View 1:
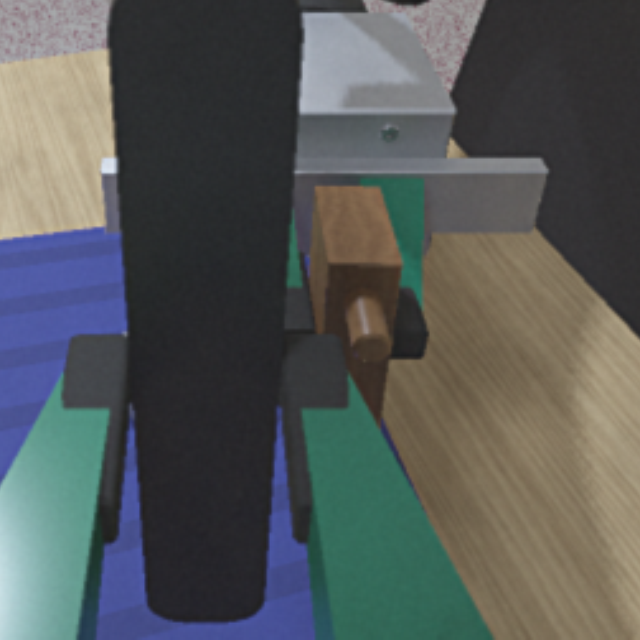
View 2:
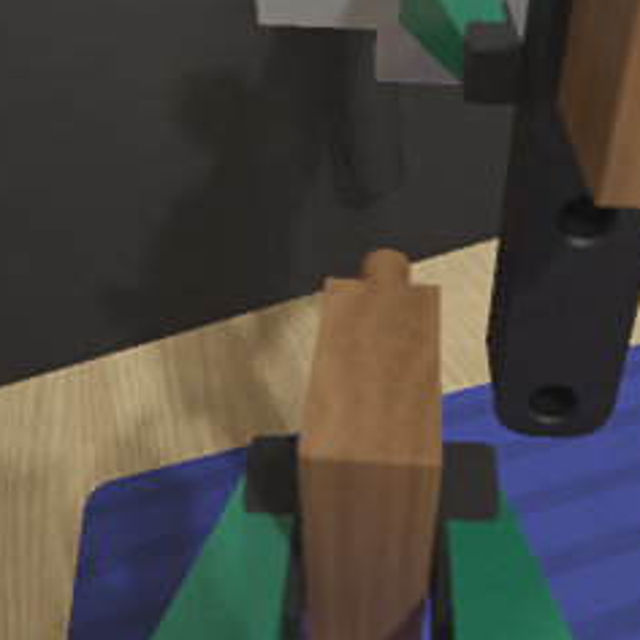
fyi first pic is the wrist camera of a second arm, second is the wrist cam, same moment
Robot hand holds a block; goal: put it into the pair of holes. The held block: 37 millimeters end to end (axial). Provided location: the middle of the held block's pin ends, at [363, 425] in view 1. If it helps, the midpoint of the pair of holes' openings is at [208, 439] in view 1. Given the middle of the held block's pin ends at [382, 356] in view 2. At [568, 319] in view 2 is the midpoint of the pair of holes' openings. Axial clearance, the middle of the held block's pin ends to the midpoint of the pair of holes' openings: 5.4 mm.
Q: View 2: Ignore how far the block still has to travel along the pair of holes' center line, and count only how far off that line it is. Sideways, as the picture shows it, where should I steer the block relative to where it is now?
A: Further right
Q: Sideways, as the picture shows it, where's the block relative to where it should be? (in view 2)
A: Too far left
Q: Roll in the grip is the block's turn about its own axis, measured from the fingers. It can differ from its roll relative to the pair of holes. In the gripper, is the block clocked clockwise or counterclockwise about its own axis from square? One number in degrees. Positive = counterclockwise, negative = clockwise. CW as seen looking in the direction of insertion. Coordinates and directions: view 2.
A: 0
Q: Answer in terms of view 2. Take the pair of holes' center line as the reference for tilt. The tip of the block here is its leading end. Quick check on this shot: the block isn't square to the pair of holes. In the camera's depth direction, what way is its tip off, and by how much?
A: Toward the camera, 4°
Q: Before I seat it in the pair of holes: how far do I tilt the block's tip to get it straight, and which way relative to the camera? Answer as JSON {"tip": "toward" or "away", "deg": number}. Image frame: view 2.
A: {"tip": "away", "deg": 4}
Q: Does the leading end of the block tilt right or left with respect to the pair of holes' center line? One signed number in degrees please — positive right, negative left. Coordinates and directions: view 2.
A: 3
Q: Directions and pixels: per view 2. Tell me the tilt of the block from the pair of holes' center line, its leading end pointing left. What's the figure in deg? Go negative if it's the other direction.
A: -3
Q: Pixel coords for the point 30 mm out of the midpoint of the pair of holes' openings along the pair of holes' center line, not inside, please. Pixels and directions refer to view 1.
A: [207, 305]
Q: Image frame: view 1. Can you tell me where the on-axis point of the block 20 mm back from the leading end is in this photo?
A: [348, 341]
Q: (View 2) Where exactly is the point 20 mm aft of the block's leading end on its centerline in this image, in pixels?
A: [374, 474]
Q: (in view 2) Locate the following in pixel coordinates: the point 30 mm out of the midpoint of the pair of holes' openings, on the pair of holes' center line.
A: [612, 485]
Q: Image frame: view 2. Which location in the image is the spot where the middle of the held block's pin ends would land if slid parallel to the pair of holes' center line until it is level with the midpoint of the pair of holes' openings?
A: [383, 332]
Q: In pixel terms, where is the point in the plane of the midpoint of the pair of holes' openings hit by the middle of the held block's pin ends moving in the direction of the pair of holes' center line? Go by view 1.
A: [368, 453]
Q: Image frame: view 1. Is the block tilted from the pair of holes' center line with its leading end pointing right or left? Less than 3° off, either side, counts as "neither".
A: neither
